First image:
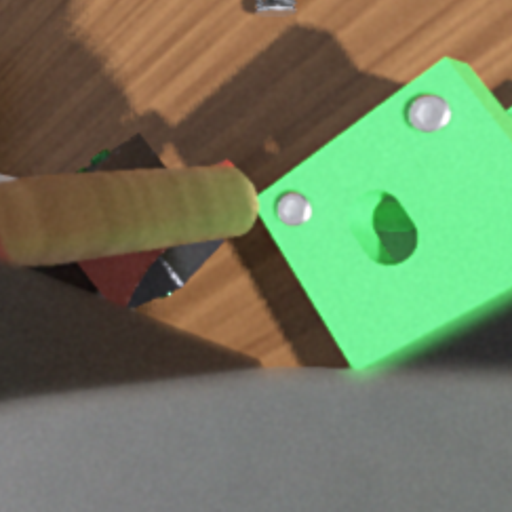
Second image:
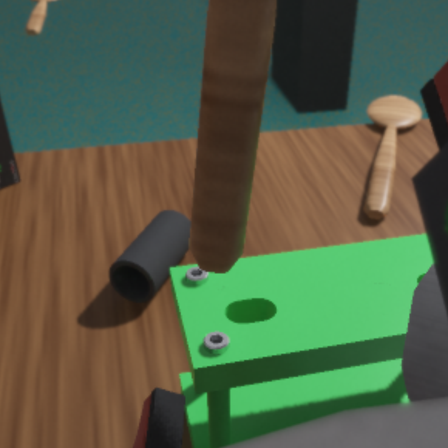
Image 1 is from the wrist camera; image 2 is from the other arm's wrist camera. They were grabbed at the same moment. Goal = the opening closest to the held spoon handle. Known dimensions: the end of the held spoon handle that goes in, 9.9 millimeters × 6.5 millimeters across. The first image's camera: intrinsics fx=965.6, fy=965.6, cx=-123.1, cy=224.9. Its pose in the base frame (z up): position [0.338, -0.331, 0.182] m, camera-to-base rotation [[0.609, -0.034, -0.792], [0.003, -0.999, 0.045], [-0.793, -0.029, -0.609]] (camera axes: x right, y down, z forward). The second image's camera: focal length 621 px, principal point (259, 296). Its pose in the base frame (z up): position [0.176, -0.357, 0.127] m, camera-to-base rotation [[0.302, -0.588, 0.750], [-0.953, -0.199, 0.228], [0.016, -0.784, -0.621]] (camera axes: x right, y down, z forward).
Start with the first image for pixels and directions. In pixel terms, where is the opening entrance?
(382, 227)

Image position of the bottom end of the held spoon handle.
(243, 199)

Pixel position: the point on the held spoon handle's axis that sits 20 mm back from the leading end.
(164, 207)

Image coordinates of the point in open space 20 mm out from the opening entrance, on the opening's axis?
(308, 223)

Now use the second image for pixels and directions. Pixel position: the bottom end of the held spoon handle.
(214, 266)

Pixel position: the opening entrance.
(250, 310)

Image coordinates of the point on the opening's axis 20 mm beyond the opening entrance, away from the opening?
(251, 231)

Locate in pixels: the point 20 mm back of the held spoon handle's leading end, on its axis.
(224, 167)

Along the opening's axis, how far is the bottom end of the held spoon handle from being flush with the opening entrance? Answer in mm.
17.8 mm

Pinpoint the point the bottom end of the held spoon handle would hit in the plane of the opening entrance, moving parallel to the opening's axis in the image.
(216, 338)

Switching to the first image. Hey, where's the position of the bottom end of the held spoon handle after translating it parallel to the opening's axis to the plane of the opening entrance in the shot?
(310, 204)

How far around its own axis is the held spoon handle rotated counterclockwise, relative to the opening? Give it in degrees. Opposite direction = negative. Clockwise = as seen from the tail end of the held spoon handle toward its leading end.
-18

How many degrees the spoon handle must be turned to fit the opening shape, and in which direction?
18° counterclockwise

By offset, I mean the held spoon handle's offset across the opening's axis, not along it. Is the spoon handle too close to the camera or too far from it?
Too far

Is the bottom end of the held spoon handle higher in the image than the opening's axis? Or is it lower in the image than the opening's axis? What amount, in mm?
2.6 mm higher

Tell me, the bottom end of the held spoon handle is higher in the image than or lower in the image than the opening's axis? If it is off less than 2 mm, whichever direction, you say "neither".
Higher

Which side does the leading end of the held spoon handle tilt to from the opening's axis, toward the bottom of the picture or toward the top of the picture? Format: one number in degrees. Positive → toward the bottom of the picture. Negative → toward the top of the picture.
-5

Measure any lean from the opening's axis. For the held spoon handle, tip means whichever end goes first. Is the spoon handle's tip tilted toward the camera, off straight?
No.

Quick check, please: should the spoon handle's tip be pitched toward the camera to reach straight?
Yes
